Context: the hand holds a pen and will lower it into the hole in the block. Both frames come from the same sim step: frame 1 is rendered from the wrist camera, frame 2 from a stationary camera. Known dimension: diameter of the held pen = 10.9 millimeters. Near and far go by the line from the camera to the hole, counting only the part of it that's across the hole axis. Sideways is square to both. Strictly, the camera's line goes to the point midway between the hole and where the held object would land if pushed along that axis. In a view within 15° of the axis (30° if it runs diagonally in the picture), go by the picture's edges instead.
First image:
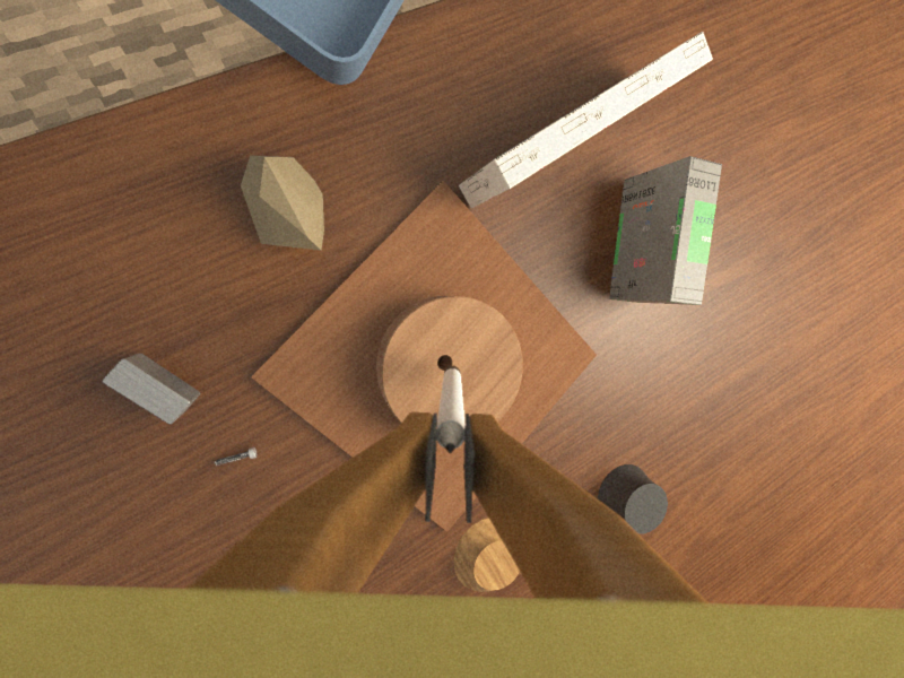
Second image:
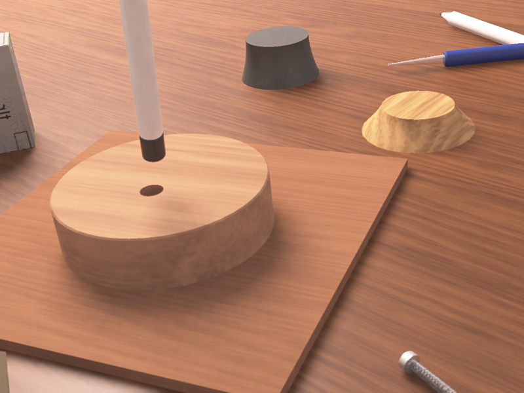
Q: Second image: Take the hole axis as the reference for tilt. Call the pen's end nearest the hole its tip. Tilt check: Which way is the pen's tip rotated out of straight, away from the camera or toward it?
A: The tip is rotated 18° away from the camera.
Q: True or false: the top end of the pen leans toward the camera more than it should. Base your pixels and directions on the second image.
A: True
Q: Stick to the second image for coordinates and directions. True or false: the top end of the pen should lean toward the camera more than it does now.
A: False
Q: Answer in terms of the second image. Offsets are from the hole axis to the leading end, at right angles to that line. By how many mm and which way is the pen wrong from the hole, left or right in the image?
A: 4.1 mm right
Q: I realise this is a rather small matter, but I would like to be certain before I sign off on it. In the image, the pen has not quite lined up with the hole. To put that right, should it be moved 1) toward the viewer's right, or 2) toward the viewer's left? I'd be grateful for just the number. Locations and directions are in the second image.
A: 2
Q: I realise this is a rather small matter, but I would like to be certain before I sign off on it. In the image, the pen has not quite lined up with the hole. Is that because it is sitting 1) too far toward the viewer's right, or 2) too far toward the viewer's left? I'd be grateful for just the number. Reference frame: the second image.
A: 1
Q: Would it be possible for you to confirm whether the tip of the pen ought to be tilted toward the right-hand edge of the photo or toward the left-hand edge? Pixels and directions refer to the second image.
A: It ought to be tilted toward the right-hand edge.
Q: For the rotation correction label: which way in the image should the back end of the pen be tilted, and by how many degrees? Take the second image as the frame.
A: Left, 2°
